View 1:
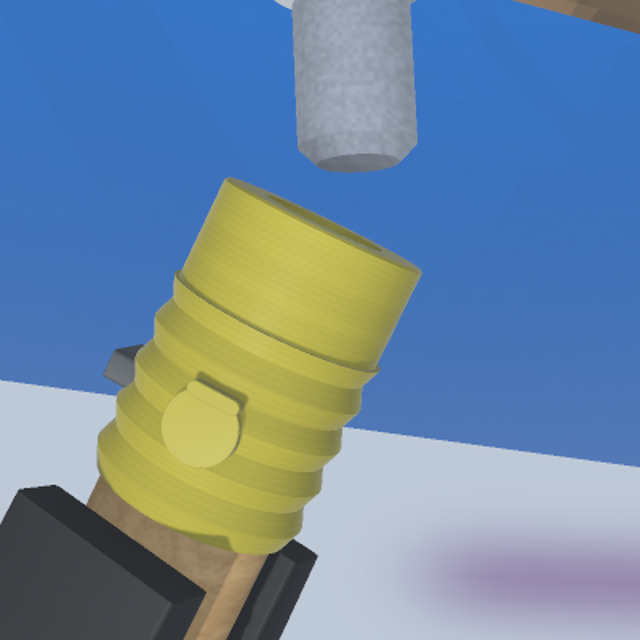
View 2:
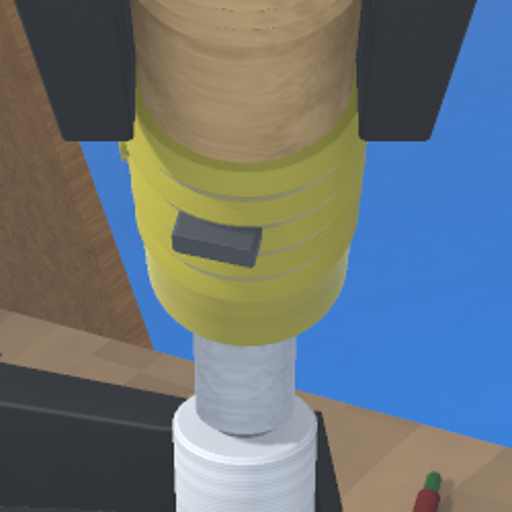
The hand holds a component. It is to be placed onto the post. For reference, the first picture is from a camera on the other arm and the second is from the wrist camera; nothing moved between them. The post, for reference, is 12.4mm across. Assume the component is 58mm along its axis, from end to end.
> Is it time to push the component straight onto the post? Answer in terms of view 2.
No. Swing the component's rear end 31° away from the viewer, pivoting on its leading end. Move the component 4 mm away from the viewer. Then push it straight on.
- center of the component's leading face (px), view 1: (325, 223)
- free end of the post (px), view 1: (358, 163)
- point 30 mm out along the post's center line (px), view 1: (372, 457)
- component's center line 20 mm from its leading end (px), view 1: (243, 393)
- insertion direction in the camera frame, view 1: [-0.04, -0.99, 0.12]
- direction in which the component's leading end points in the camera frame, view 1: [0.44, -0.90, -0.09]
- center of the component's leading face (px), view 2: (247, 259)
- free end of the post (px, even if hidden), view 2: (244, 286)
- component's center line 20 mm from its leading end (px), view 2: (246, 154)
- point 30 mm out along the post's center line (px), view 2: (243, 34)
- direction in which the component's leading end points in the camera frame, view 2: [-0.01, 0.37, 0.93]
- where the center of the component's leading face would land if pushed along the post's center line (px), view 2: (247, 303)
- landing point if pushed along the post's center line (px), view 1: (322, 169)
